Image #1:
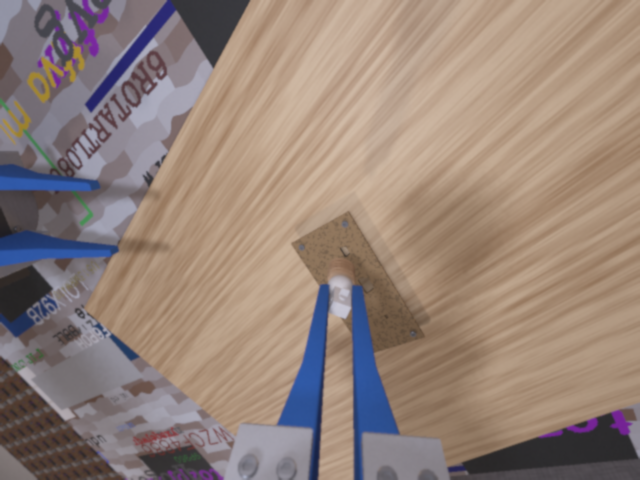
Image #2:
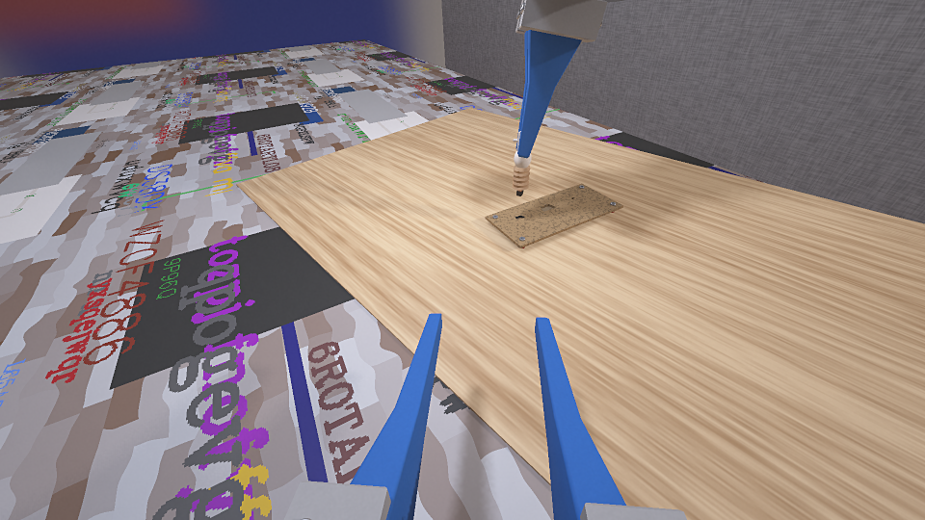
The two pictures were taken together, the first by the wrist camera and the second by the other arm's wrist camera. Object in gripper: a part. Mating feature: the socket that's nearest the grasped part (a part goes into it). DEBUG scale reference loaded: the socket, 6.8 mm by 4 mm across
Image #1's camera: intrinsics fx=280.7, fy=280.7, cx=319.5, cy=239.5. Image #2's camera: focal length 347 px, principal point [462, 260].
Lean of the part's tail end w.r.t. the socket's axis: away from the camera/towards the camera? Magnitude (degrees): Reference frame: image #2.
9° away
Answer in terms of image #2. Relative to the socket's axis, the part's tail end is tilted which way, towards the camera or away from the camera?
away
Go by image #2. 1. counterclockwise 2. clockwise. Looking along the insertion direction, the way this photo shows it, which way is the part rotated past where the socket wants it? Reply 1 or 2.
1
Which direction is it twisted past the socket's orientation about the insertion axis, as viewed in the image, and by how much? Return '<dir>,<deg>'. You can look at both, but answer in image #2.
counterclockwise,37
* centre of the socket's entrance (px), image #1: [345, 251]
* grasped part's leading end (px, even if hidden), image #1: [342, 262]
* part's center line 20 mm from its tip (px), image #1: [341, 281]
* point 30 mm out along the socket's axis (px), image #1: [335, 274]
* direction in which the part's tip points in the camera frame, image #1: [0.10, -0.39, 0.91]
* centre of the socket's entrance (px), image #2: [519, 217]
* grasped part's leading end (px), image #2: [519, 194]
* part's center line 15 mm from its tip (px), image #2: [521, 174]
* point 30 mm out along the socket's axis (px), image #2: [522, 179]
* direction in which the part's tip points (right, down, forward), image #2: [0.01, 0.86, 0.51]
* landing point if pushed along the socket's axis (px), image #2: [518, 216]
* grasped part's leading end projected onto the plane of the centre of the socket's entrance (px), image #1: [347, 249]
